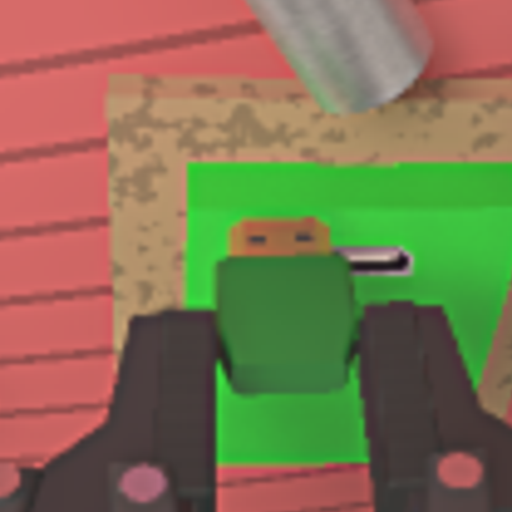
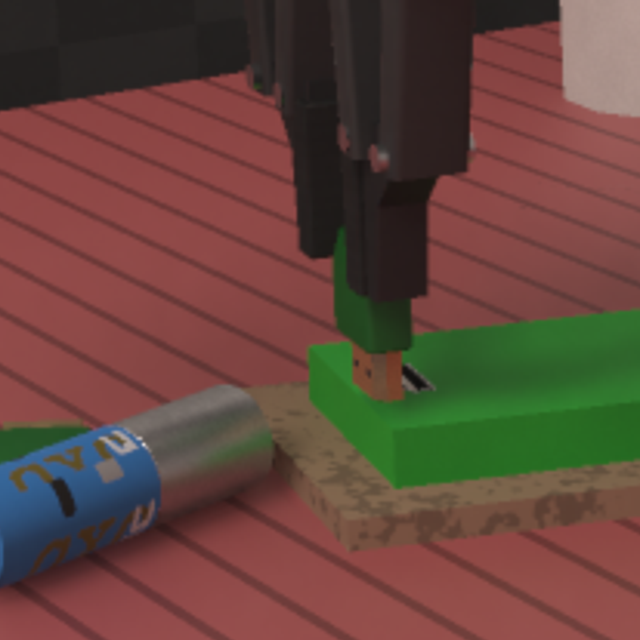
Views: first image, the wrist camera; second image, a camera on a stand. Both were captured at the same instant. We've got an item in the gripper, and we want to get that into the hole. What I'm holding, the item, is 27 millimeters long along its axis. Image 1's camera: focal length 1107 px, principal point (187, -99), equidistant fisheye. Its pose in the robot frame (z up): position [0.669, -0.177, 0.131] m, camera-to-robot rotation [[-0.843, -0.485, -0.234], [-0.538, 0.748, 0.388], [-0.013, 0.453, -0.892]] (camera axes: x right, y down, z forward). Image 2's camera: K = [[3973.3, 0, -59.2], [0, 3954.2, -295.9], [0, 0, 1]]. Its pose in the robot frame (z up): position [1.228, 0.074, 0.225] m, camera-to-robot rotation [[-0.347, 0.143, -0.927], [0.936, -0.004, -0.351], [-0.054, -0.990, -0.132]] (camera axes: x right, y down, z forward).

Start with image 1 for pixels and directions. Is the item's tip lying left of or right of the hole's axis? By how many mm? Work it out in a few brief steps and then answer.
Tip at (278, 228), hole at (360, 260)
Gap along the axis ≈ 2.8 mm
Pushed straight in, it lands at (277, 215)
Its miss has a component of 77.5 px left
Scale that way ≈ 6.93 px/mm
Offset = 77.5 / 6.93 = 11.2 mm
Answer: 11.2 mm left

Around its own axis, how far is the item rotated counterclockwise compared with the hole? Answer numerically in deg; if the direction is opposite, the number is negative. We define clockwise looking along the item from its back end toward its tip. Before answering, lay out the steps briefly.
Across its tip, its midline runs from (228, 230) to (328, 227)
Matched to the hole, that would run from (228, 228) to (328, 229)
So it's rolled about 3° counterclockwise
Answer: 3

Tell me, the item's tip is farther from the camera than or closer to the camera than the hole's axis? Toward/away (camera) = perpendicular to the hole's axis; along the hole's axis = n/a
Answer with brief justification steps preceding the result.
Image 1: tip at (278, 228), hole at (360, 260)
Image 2: tip at (375, 390), hole at (405, 378)
Let g be the gap along the axis, d the offset away from image 1's camera, and s the offset to the right in image 1
s ≈ -11.2 mm
In image 1 it looks -6.2 mm out along the axis: 0.72 g + 0.69 d + 0.03 s = -6.2
In image 2 it looks -5.0 mm across the axis (right is positive): 0.89 d - 0.45 s = -5.0
Solving: g = 2.7 mm, d = -11.3 mm
Answer: closer
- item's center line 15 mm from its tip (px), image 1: (284, 307)
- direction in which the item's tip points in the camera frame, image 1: [0.01, -0.45, 0.89]
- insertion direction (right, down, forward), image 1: [0.01, -0.45, 0.89]
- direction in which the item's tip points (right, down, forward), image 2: [0.05, 0.99, 0.13]
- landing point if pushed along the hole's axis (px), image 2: (376, 406)

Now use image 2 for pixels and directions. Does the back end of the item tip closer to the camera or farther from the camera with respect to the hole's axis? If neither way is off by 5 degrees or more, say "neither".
neither
